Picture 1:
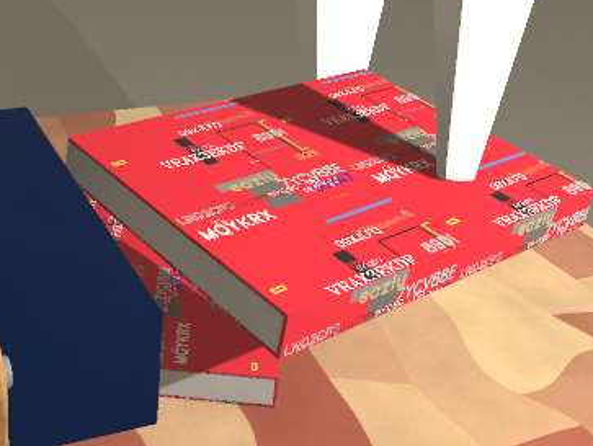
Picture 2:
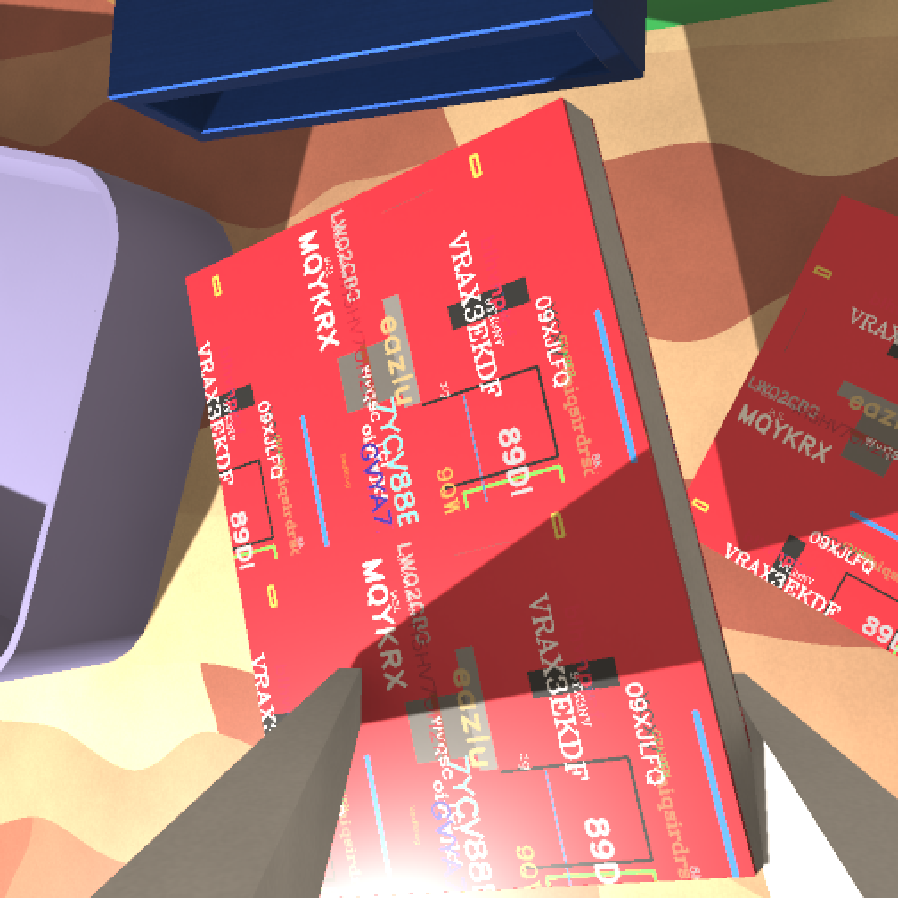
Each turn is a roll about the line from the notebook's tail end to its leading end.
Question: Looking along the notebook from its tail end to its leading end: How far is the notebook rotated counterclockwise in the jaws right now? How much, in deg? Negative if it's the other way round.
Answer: 30
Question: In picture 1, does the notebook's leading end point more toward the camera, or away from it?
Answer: toward
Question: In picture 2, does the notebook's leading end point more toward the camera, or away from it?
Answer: away
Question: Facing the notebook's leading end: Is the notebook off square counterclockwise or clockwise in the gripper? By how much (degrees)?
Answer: clockwise, 30°
